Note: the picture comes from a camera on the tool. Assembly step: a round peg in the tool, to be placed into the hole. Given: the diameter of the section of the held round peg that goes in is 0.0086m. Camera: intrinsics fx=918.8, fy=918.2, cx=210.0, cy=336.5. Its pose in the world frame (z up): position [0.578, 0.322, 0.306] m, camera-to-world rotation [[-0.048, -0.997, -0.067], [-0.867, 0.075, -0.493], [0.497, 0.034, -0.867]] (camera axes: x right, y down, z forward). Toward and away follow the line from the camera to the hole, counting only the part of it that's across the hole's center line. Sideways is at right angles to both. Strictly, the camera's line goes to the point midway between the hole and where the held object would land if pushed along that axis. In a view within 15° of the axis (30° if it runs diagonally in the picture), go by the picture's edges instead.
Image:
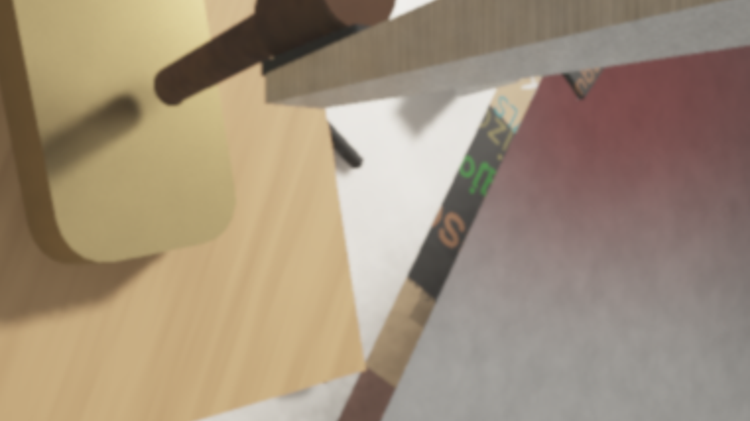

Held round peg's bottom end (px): (170, 86)
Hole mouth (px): (170, 86)
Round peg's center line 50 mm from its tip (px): (278, 26)
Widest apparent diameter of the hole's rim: 41 px
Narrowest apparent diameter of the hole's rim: 34 px
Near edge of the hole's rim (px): (155, 93)
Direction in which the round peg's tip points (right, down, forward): [-0.43, -0.04, 0.90]

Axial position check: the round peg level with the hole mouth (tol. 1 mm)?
No
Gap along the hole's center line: 7.1 mm
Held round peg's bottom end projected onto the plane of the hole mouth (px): (156, 92)

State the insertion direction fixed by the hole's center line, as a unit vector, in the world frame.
[0.00, 0.00, -1.00]

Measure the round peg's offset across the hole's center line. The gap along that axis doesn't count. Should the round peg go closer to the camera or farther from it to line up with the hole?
Farther

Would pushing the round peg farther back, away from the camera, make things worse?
No

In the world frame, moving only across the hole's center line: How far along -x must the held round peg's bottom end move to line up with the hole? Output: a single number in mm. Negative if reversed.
-1.5

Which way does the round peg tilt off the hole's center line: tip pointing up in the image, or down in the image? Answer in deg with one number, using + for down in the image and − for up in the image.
2

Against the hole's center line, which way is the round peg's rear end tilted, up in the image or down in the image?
Up

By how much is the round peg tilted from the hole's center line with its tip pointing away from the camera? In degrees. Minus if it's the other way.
4

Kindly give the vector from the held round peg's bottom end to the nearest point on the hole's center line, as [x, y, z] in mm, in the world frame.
[1.5, -3.8, 0.0]

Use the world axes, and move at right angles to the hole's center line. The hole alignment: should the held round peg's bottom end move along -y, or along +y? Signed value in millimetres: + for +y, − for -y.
-3.8

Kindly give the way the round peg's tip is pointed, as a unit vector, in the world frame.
[0.00, -0.08, -1.00]
